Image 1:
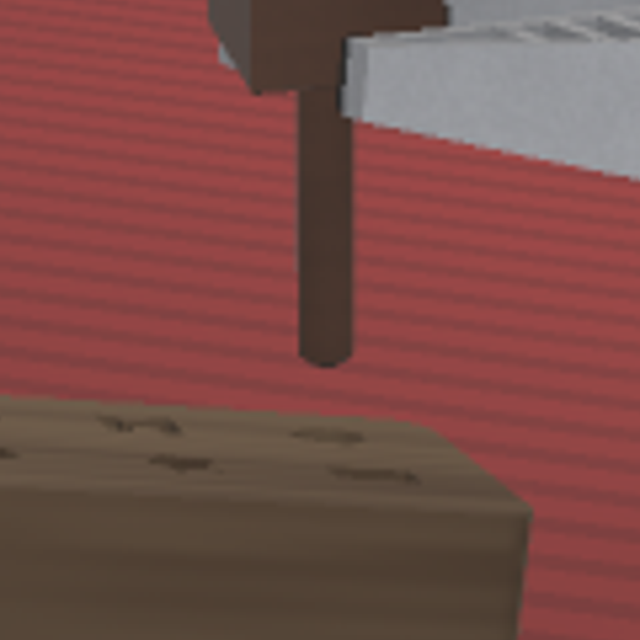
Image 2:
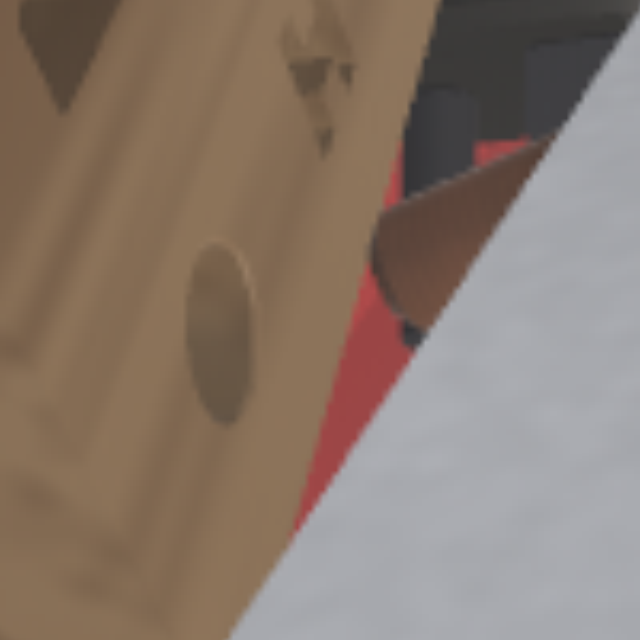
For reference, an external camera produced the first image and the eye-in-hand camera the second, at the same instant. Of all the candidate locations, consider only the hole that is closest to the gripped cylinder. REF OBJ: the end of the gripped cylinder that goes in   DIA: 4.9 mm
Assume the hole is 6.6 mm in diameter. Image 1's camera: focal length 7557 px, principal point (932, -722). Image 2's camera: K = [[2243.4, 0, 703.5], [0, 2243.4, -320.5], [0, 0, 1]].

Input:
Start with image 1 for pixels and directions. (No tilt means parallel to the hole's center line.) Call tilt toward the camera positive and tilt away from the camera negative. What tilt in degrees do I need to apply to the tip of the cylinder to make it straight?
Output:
+14°
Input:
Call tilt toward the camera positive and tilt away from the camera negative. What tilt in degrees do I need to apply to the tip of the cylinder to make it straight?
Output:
+14°
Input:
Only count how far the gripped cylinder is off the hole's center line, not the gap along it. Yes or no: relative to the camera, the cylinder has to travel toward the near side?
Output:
No
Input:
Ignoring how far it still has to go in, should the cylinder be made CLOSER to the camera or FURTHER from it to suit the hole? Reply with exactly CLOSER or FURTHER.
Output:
FURTHER
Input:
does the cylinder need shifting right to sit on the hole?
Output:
yes
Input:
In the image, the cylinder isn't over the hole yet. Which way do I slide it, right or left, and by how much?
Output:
Right, 0.8 mm
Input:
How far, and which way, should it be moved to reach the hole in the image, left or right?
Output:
0.8 mm right
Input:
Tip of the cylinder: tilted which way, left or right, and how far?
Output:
6° to the right
